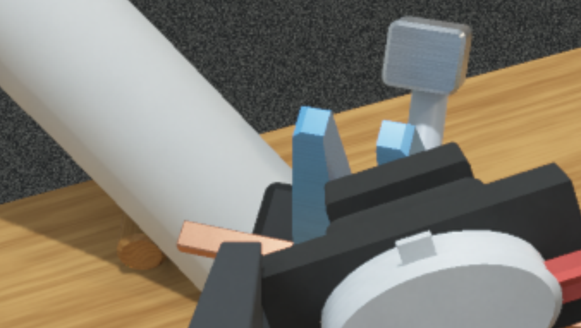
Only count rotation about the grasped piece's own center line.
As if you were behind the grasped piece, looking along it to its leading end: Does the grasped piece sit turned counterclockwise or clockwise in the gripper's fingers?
counterclockwise

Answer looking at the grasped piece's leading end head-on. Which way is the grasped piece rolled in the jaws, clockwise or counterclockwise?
clockwise

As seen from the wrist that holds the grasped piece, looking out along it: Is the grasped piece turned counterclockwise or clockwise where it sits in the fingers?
counterclockwise

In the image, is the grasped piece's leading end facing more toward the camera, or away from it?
away

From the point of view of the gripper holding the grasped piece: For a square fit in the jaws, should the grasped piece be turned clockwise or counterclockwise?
clockwise
